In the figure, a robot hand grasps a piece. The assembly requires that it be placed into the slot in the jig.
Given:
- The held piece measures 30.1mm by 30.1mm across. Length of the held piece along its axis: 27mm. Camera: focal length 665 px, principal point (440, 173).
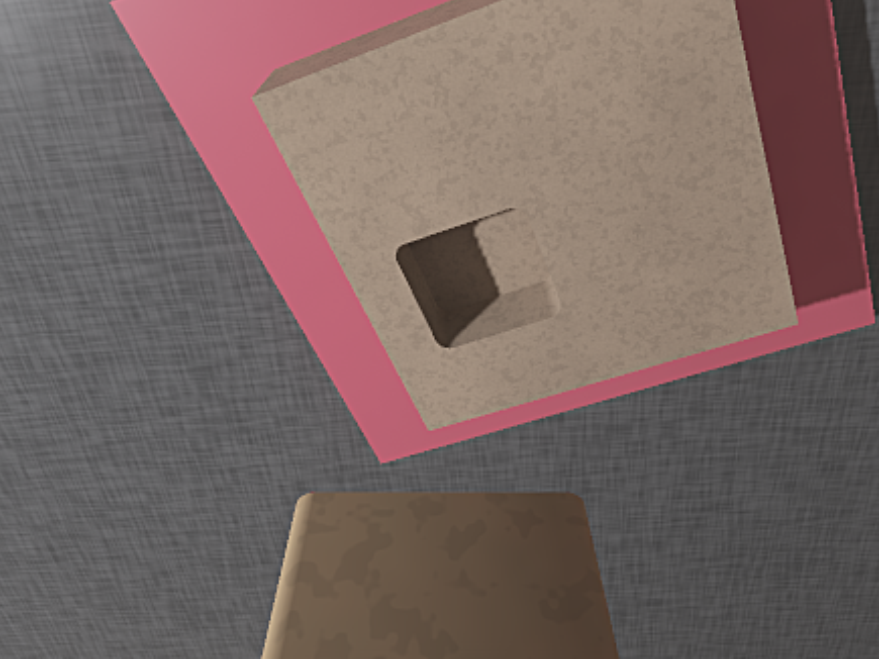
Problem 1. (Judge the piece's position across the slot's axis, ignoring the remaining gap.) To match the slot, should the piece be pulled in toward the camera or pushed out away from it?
Pushed out
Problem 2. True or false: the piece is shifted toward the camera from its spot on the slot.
True
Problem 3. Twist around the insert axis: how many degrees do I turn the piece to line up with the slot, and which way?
21°, counterclockwise
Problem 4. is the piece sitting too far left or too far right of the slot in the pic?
too far left
